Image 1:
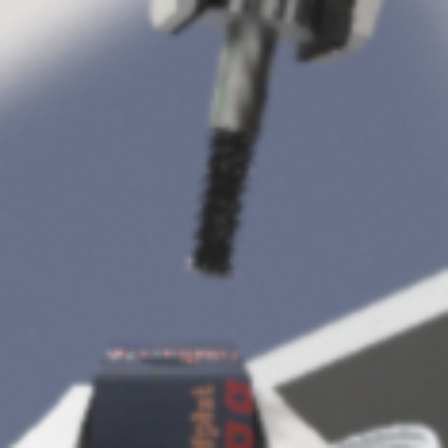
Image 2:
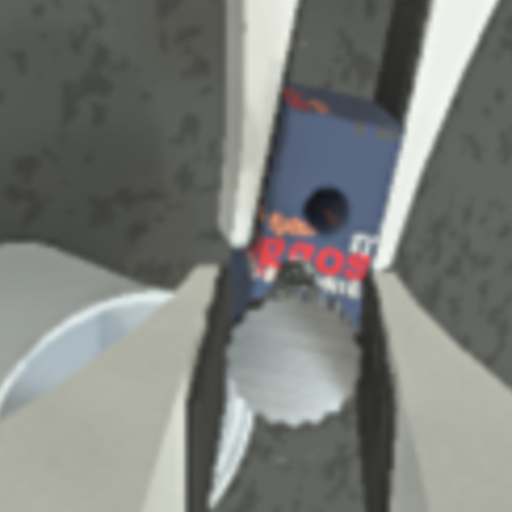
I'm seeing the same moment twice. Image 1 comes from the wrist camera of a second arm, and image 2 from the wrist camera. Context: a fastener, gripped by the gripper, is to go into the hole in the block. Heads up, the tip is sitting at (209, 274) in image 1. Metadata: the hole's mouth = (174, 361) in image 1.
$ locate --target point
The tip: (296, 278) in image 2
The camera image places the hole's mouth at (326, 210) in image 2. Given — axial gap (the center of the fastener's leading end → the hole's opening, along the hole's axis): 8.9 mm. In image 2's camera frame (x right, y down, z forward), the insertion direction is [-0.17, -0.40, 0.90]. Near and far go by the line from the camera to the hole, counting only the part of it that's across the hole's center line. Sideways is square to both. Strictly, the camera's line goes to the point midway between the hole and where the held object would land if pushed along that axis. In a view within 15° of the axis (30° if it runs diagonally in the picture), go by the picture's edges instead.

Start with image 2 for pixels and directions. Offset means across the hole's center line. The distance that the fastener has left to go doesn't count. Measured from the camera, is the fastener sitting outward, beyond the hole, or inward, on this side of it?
Outward

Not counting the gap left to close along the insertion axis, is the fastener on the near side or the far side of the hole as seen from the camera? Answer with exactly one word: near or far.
far

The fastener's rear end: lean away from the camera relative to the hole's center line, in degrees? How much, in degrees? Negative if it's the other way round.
-7

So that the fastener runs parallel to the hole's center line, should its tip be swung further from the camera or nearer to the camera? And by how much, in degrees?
7° nearer

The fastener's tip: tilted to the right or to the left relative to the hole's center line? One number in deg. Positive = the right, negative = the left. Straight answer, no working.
+7

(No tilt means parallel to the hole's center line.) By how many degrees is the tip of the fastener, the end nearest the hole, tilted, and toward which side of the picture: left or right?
7° to the right
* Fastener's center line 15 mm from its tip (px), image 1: (233, 138)
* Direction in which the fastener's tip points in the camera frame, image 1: [-0.17, 0.96, 0.21]
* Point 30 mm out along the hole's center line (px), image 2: (375, 283)
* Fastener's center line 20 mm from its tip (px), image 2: (294, 328)
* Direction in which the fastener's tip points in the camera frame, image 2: [-0.01, -0.37, 0.93]
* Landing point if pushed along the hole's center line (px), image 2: (286, 257)
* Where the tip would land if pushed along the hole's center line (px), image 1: (208, 354)
